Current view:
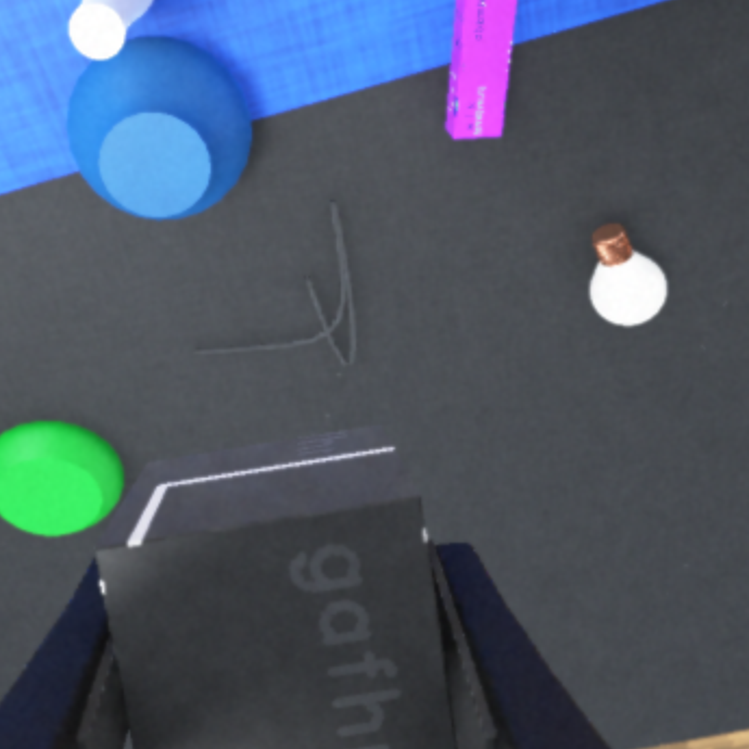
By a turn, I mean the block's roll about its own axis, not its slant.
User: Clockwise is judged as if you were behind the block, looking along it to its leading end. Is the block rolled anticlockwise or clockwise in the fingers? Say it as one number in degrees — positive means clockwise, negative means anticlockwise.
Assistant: -9.0
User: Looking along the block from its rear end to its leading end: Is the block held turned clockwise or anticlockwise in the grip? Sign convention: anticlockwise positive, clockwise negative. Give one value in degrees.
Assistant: 9.0
